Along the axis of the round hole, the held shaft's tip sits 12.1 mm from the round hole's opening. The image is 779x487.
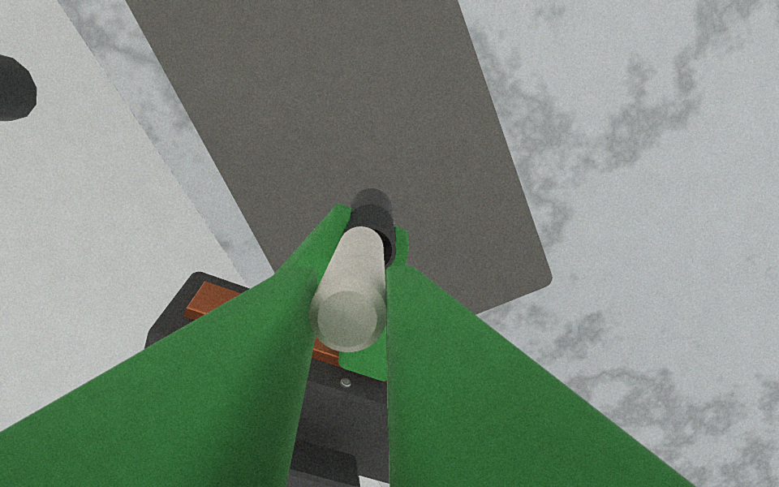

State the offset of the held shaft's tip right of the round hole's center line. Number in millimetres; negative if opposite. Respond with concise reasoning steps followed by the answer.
Tip at (361, 247), round hole at (368, 250)
Gap along the axis ≈ 12.1 mm
Pushed straight in, it lands at (362, 235)
Its miss has a component of 7.6 px left
Scale that way ≈ 2.63 px/mm
Offset = 7.6 / 2.63 = 2.9 mm
Answer: -2.9
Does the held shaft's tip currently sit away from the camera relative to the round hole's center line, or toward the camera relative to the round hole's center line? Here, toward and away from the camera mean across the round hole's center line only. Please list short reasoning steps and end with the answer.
Tip at (361, 247), round hole at (368, 250)
Gap along the axis ≈ 12.1 mm
Pushed straight in, it lands at (362, 235)
Its miss has a component of 14.4 px toward the camera
Scale that way ≈ 2.44 px/mm
Offset = 14.4 / 2.44 = 5.9 mm
Answer: toward
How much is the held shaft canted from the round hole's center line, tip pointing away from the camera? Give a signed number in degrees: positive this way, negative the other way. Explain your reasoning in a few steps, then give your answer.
Tip at (361, 247)
50 mm back along its center line: (353, 288)
If it were straight, that would be at (353, 323)
The difference has a component of 32.8 px toward the camera
At about 3.61 px/mm, that's 32.8 / 3.61 = 9.1 mm
Its back end leans asin(9.1 / 50) = 10° that way, so its tip points away from the camera
Answer: 10
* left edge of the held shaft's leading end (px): (344, 246)
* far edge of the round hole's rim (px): (367, 271)
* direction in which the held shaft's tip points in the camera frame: [-0.03, -0.19, 0.98]
